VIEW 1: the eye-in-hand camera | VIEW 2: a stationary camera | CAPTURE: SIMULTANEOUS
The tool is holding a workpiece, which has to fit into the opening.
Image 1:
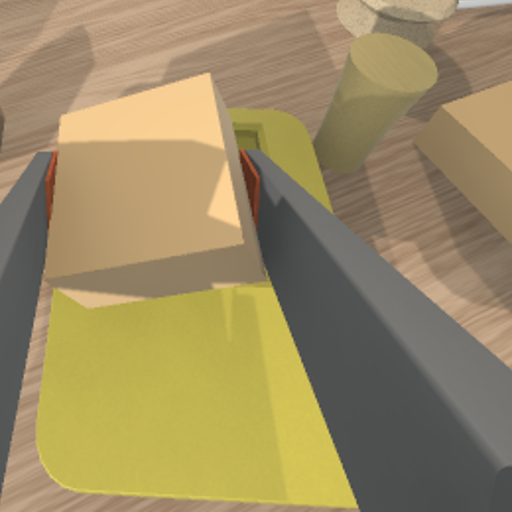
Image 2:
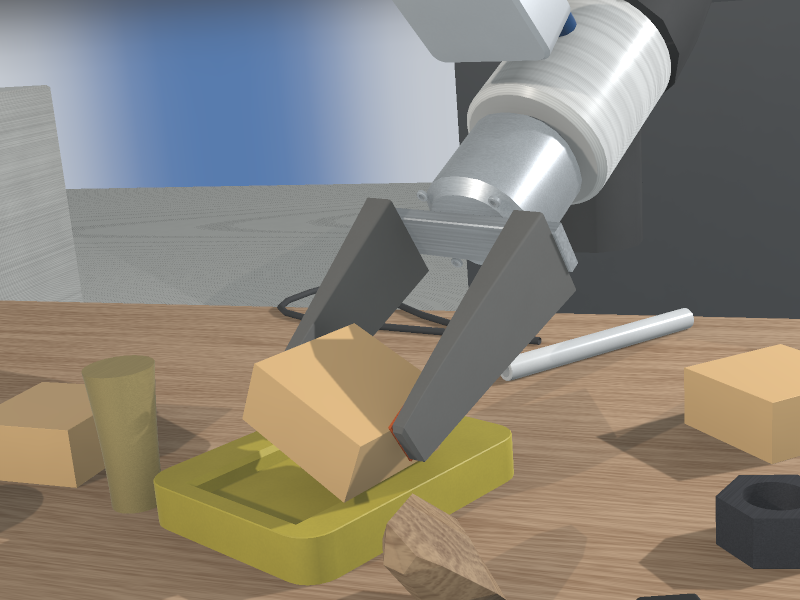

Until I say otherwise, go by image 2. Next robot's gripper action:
Tilt the workpiece's back end 16° left and 19° farther from the camera, pivoting on its lower end. Twist it 3° clockwise, as seen from its back end. Shift the workpiece 15.6 mm left. Then slide it straight in.
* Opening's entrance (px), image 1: (191, 191)
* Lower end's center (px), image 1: (164, 205)
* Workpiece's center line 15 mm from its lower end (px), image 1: (146, 182)
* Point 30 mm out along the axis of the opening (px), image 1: (203, 142)
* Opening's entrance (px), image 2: (301, 472)
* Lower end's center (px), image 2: (342, 434)
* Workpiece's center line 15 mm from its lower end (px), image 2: (351, 401)
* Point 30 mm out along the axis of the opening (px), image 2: (293, 393)
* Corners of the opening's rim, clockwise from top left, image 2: (192, 482), (306, 432), (410, 463), (296, 520)
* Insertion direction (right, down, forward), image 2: [0.08, 0.96, 0.26]
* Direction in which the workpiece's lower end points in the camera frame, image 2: [-0.24, 0.83, 0.51]
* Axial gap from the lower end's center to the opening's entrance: 12.9 mm
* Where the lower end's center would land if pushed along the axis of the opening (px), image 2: (345, 468)
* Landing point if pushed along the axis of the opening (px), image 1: (162, 223)
